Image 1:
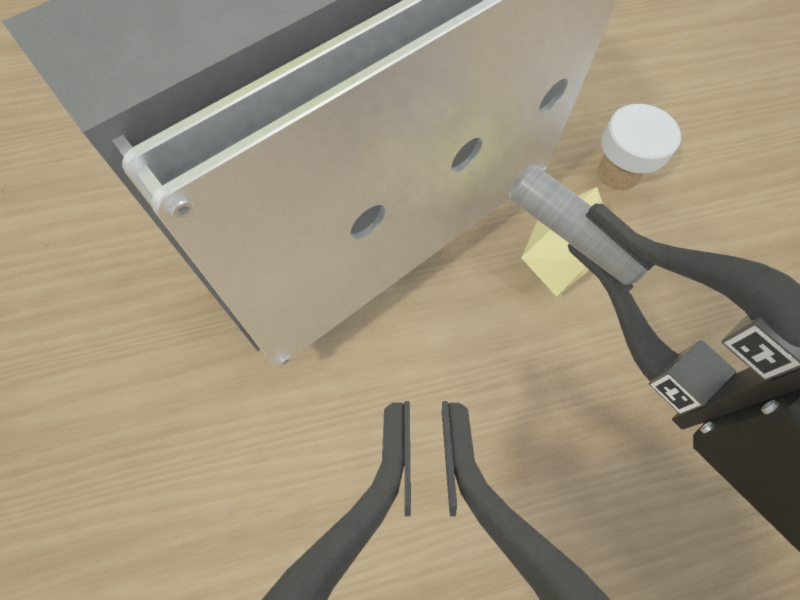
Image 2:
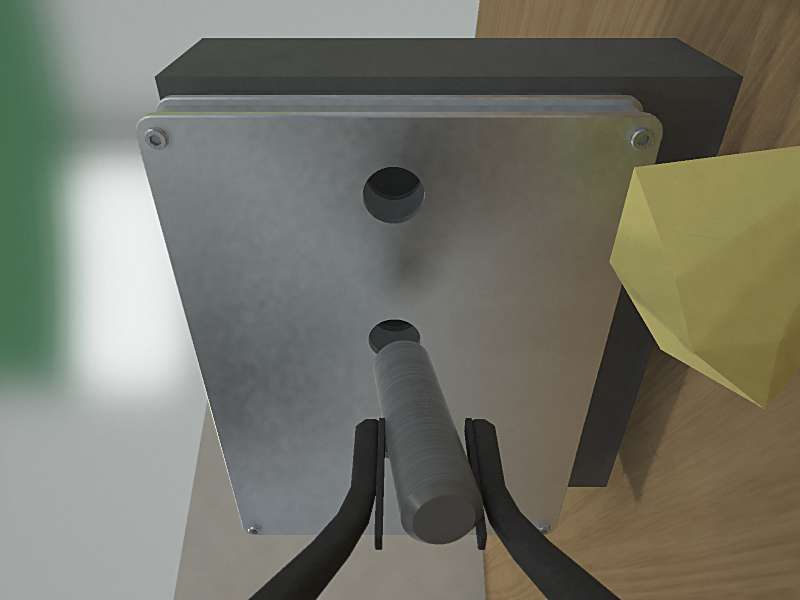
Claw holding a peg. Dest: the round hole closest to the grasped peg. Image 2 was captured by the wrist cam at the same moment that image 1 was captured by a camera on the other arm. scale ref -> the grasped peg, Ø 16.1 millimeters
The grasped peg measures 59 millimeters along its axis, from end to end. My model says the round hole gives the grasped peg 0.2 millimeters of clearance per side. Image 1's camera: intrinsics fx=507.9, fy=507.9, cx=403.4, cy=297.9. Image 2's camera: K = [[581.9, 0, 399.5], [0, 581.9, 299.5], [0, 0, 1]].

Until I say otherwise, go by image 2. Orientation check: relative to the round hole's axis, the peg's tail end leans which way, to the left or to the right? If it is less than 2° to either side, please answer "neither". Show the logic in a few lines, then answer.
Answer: Tip at (401, 362)
50 mm back along its center line: (435, 486)
If it were straight, that would be at (401, 523)
The difference has a component of 32.6 px to the right
At about 4.88 px/mm, that's 32.6 / 4.88 = 6.7 mm
Its tail end leans asin(6.7 / 50) = 8° that way, so its tip points to the left
Answer: right

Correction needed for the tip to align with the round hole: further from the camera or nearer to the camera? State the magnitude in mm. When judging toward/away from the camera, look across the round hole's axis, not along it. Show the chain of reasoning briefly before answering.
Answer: Image 2: tip at (401, 362), round hole at (394, 339)
Image 1: tip at (518, 179), round hole at (466, 155)
Let g be the gap along the axis, d the offset away from image 2's camera, and s the offset to the right in image 2
s ≈ 2.0 mm
In image 2 it looks 6.2 mm out along the axis: 0.64 g + 0.77 d - 0.01 s = 6.2
In image 1 it looks 21.6 mm out along the axis: 0.91 g - 0.23 d + 0.34 s = 21.6
Solving: g = 20.7 mm, d = -9.1 mm
Answer: 9.1 mm further

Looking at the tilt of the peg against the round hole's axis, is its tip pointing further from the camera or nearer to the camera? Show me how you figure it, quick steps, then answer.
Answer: If it were straight, the peg would be seen about 42° from end-on
It's seen about 31° from end-on
Its tail end leans 42 - 31 = 11° nearer to the camera, so its tip points further from the camera
Answer: further
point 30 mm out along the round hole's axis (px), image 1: (520, 203)
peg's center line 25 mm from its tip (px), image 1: (570, 217)
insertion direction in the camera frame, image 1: [-0.64, -0.71, 0.31]
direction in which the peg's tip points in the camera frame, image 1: [-0.77, -0.62, 0.12]
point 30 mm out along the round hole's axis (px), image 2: (393, 410)
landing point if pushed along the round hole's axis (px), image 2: (401, 317)
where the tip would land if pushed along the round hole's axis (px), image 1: (482, 147)

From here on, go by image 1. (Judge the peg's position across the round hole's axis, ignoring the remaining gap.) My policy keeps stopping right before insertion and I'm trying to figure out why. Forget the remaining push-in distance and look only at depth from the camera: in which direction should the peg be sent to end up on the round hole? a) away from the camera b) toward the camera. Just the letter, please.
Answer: b

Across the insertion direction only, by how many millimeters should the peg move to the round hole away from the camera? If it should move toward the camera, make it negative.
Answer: -6.9 mm
